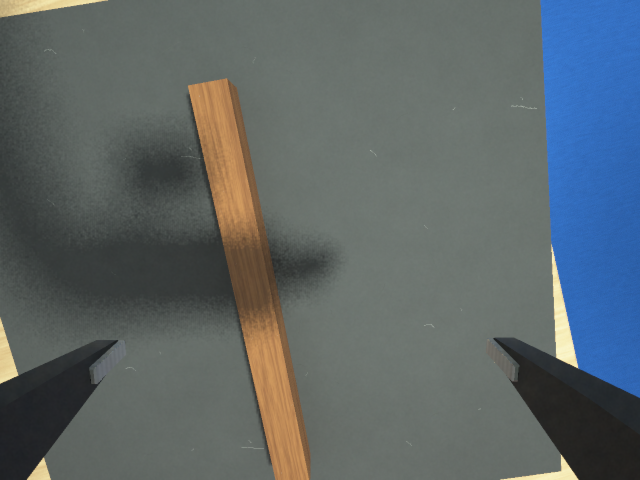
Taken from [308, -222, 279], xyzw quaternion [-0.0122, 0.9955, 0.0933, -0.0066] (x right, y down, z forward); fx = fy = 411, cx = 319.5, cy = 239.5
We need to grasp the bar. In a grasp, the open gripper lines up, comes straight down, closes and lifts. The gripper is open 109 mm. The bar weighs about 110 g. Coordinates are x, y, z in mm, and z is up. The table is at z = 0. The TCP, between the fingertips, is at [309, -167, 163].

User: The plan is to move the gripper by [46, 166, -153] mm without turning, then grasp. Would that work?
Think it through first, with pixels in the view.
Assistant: Open fingertips: [170, 463] and [318, 462]
Their height above the table: 10 mm
Way in: clear.
The fingers overlap it by 20 mm from their tips.
Width at the pads: 22 mm
Once gripped, the pads press on it head-on.
Weight: about 110 g
Center of mass: [258, 296], 134 mm horizontally from the middle of where it's gripped
The pads can hold that.
Answer: Yes

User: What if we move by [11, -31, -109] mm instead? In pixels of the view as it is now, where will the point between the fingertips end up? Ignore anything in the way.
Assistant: [291, 204]

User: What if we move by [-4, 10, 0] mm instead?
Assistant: [320, 375]

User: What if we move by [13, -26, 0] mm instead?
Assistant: [262, 263]

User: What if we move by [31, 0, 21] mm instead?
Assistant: [181, 380]

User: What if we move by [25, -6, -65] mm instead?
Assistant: [254, 268]

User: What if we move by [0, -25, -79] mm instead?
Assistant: [311, 224]

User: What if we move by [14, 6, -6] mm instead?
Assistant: [263, 352]

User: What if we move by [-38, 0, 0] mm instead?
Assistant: [432, 348]
